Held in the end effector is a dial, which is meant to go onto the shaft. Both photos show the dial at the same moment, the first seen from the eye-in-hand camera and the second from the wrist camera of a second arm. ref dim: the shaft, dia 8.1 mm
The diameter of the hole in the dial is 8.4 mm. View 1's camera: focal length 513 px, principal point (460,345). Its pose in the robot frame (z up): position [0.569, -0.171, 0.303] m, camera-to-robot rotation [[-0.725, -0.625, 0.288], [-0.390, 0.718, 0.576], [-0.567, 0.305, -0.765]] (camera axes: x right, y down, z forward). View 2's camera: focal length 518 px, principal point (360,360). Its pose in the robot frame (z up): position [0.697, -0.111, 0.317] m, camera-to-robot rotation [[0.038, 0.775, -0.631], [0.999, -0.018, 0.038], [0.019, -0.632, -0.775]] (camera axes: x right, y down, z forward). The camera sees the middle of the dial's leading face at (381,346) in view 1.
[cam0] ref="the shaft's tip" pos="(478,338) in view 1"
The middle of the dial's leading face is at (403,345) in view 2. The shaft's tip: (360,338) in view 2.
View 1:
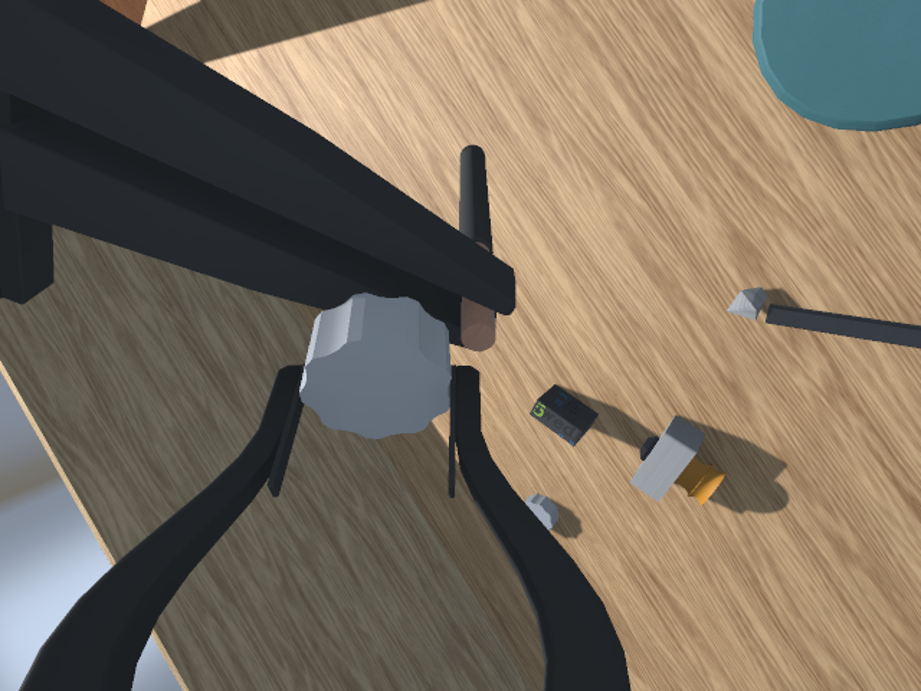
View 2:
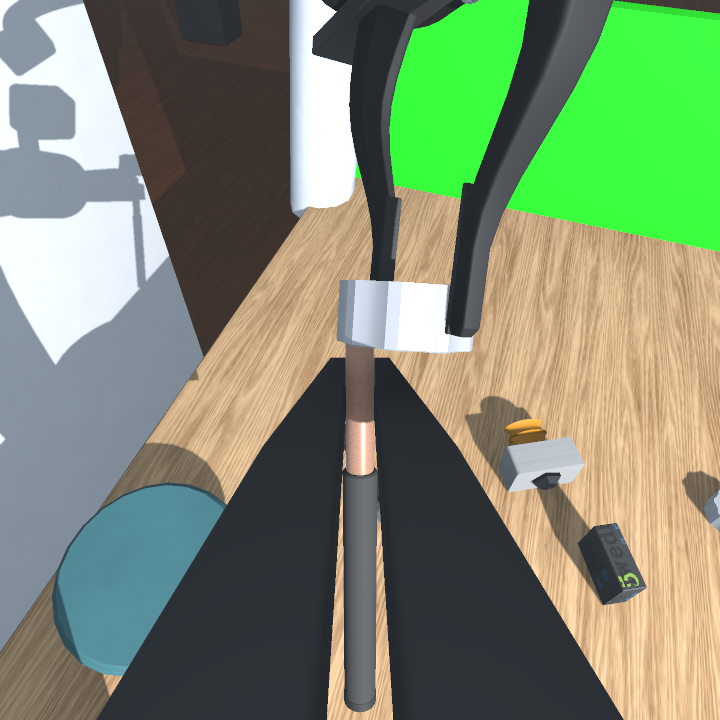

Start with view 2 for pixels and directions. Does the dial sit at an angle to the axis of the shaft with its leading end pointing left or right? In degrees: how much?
Left, 3°
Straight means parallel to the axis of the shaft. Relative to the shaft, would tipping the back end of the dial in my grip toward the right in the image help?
No
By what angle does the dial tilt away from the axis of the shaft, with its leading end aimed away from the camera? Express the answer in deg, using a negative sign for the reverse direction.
-6
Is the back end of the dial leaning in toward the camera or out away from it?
away
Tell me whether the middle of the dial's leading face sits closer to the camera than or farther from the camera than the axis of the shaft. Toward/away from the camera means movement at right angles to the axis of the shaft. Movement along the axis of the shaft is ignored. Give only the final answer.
Closer
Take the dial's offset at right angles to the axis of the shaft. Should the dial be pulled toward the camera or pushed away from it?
pushed
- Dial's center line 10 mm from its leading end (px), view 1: (378,378)
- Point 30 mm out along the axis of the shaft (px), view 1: (481,437)
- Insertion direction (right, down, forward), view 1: [0.01, -0.63, 0.78]
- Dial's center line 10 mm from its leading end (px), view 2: (406,303)
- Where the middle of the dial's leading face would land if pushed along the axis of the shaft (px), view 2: (403,353)
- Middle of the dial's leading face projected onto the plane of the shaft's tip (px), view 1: (382,340)
